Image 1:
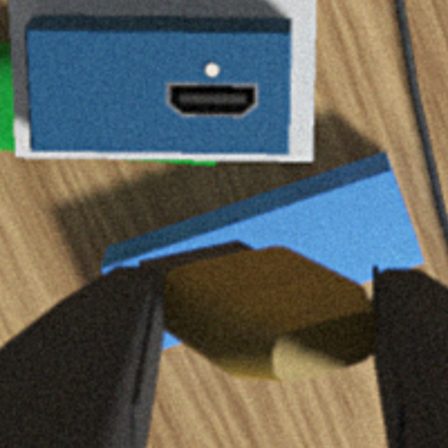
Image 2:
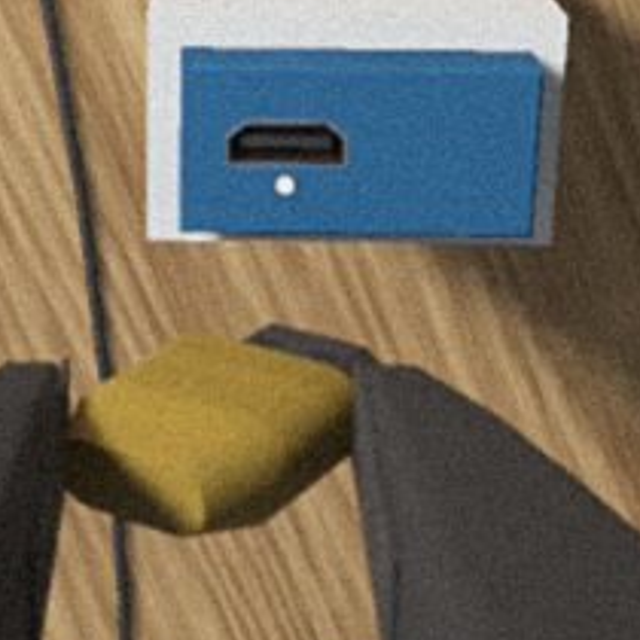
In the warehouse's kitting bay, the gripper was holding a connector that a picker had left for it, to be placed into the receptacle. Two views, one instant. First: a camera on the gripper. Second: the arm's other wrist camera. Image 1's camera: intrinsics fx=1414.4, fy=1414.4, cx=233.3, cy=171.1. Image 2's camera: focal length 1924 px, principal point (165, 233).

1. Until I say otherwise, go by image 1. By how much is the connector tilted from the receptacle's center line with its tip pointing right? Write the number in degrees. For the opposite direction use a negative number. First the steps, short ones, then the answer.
Tip at (188, 266)
20 mm back along its center line: (278, 318)
If it were straight, that would be at (179, 336)
The difference has a component of 96.4 px right
At about 9.02 px/mm, that's 96.4 / 9.02 = 10.7 mm
Its back end leans asin(10.7 / 20) = 32° that way, so its tip points left
Final answer: -32
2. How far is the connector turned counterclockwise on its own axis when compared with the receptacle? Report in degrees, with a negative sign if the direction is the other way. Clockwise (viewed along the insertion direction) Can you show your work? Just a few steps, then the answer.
Across its tip, its midline runs from (188, 249) to (189, 283)
Matched to the receptacle, that would run from (188, 249) to (188, 283)
So it's rolled about 0°
Final answer: 0
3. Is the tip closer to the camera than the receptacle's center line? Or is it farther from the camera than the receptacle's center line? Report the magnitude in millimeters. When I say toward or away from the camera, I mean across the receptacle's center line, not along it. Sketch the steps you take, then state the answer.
Image 1: tip at (188, 266), receptacle at (212, 100)
Image 2: tip at (319, 355), receptacle at (286, 143)
Let g be the gap along the axis, d the offset away from image 1's camera, and s the offset to the right in image 1
s ≈ -0.2 mm
In image 1 it looks 20.7 mm out along the axis: 0.28 g + 0.96 d = 20.7
In image 2 it looks 19.4 mm out along the axis: 0.28 g - 0.92 d - 0.27 s = 19.4
Solving: g = 71.5 mm, d = 0.7 mm
Final answer: 0.7 mm farther
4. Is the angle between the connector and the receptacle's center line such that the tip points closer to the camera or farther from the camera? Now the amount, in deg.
8° farther
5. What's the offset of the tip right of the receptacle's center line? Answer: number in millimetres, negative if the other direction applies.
-0.2
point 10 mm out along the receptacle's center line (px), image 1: (209, 116)
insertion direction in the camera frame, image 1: [0.02, -0.32, 0.95]
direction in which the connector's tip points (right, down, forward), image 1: [-0.53, -0.23, 0.82]
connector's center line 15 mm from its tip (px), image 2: (229, 418)
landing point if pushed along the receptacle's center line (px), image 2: (288, 138)
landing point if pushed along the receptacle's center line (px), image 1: (210, 103)
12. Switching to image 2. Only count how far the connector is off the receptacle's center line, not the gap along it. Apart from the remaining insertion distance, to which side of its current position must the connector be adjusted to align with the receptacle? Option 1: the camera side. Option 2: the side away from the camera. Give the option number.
2
